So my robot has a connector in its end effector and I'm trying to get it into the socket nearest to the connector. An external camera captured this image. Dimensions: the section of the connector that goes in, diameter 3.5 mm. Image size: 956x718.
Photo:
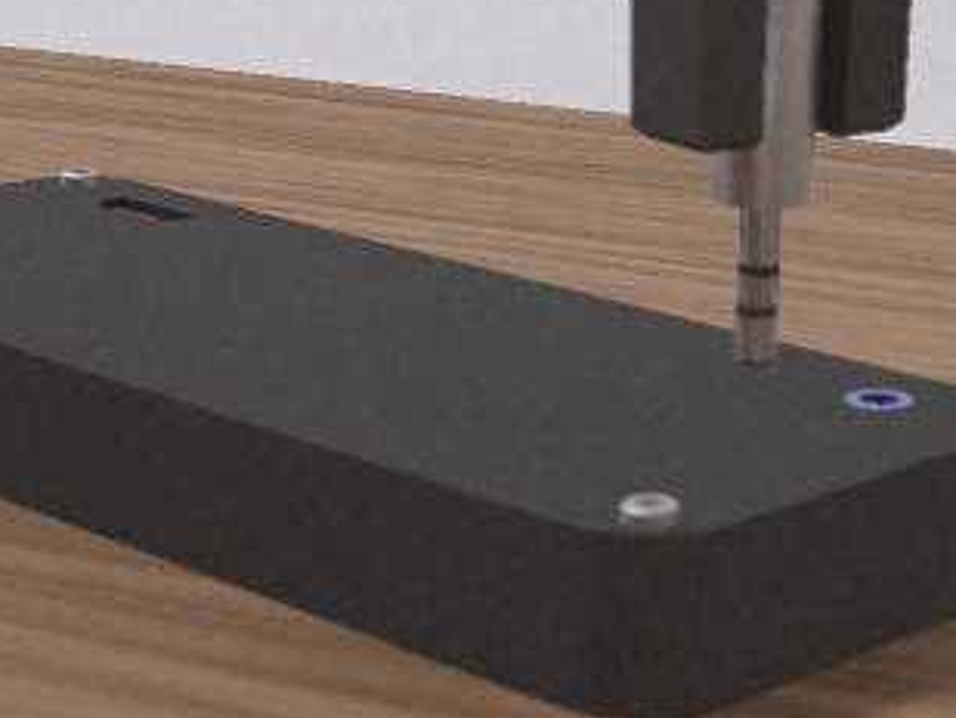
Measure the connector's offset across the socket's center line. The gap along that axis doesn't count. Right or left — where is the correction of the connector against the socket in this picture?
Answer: Right
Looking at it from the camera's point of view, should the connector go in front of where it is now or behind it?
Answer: behind
